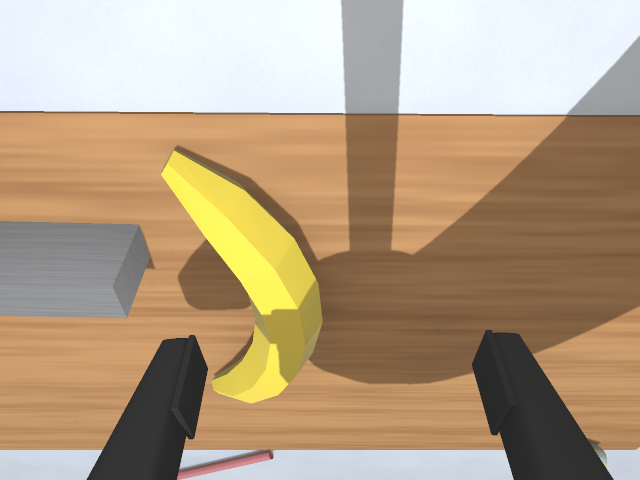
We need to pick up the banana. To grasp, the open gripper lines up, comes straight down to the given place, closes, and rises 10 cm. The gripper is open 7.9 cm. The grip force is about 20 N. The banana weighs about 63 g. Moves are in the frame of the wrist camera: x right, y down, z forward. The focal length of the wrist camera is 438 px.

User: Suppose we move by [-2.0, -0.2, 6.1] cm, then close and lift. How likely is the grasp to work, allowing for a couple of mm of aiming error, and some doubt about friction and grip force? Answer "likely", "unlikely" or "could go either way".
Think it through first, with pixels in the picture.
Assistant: Open fingertips: [194, 311] and [379, 307]
Their height above the table: 0.9 cm
Way in: clear.
The fingers overlap it by 1.5 cm from their tips.
Width at the pads: 2.9 cm
Once gripped, the pads press on it about 5° from head-on.
Weight: about 63 g
Center of mass: [267, 317], 0.9 cm horizontally from the middle of where it's gripped
The pads can hold that.
Answer: likely

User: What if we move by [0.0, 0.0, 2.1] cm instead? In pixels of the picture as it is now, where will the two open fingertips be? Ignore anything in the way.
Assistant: [219, 335] and [454, 331]
